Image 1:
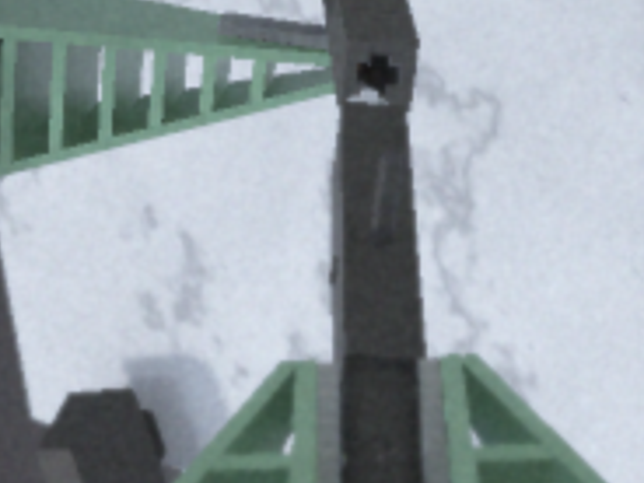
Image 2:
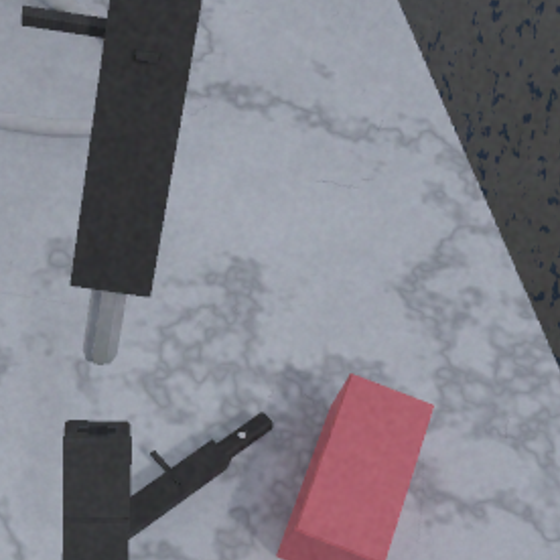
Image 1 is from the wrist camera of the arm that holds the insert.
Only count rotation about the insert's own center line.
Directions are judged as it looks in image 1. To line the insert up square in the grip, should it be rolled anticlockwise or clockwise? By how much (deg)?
9° anticlockwise
